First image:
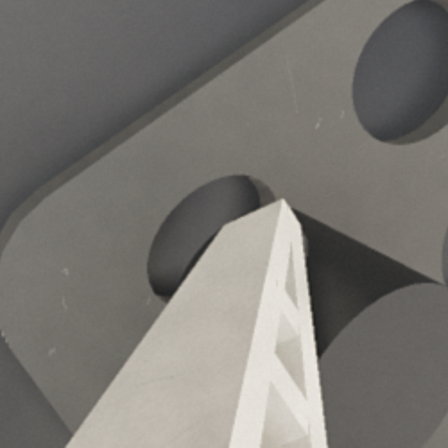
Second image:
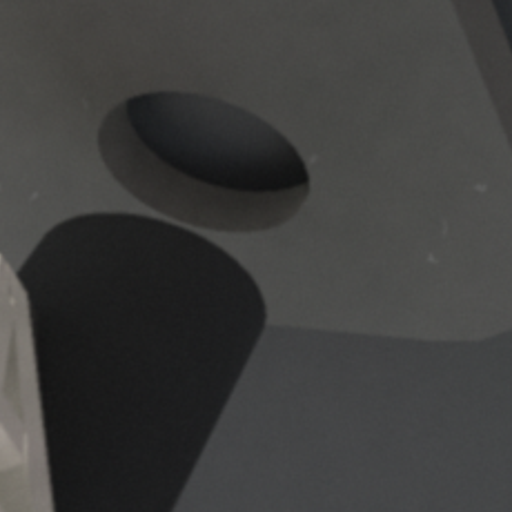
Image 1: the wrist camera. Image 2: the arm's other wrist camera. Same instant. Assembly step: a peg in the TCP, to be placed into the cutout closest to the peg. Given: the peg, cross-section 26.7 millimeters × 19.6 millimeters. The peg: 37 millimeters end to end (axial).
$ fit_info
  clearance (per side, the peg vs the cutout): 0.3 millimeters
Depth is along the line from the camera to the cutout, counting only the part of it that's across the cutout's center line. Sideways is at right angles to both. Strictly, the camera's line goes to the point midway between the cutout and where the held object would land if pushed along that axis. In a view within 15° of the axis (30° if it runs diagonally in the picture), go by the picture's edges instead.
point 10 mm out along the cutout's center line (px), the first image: (241, 252)
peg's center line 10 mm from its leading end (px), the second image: (97, 364)
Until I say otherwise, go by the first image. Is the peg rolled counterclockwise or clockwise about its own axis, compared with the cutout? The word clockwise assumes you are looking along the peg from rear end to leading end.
counterclockwise
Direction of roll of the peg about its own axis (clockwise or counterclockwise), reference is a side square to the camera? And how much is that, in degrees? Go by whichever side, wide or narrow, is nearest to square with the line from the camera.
16.3° clockwise
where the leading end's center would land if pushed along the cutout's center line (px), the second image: (225, 166)
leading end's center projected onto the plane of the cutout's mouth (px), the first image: (199, 251)
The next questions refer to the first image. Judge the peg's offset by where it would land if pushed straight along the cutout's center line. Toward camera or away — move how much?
1.9 mm away from the camera.
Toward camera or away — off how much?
1.9 mm toward the camera.
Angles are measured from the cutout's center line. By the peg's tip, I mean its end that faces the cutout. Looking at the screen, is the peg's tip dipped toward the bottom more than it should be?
No
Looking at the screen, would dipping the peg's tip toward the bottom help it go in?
Yes
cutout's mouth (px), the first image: (216, 239)
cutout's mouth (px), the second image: (197, 163)
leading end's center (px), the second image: (143, 289)
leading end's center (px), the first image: (248, 279)
